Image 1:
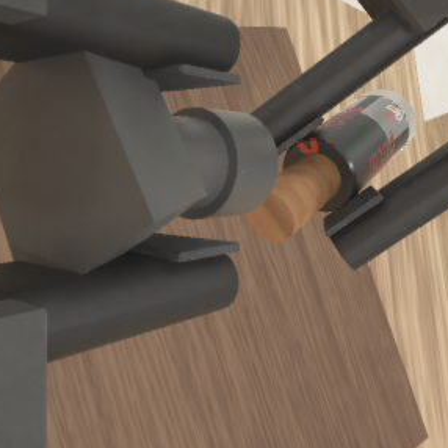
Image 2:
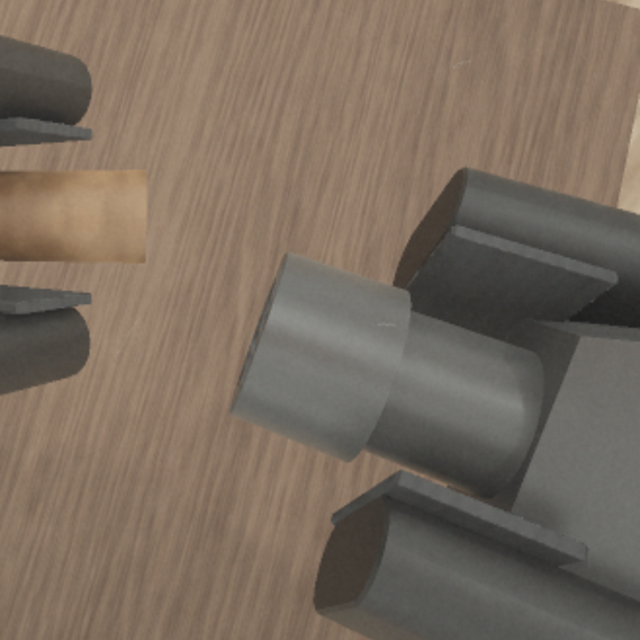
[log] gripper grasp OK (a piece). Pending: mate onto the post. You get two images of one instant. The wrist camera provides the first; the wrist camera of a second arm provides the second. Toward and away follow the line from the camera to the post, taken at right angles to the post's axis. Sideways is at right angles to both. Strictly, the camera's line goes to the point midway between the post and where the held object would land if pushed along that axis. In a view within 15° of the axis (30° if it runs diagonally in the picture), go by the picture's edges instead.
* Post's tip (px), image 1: (268, 217)
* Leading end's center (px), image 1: (234, 163)
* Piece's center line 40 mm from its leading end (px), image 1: (70, 162)
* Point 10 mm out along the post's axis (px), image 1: (244, 237)
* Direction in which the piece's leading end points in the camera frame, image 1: [0.65, 0.00, 0.76]
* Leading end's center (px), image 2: (256, 332)
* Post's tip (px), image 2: (145, 216)
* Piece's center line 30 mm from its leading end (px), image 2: (547, 439)
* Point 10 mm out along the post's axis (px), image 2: (221, 217)
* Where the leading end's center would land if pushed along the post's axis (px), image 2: (146, 328)
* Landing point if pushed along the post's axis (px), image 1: (266, 142)

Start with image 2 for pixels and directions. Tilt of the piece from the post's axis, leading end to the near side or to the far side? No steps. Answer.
Far side

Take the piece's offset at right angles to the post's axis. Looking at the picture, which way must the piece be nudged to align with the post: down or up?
Up

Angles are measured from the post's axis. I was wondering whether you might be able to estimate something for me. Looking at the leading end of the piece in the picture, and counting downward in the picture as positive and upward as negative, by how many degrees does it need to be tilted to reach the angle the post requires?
+18.9°

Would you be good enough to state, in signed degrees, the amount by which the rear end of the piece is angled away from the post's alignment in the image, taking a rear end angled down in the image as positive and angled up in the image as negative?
+18.9°

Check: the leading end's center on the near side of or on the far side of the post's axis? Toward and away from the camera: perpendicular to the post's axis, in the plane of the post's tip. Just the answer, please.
Near side

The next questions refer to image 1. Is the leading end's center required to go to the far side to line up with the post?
Yes
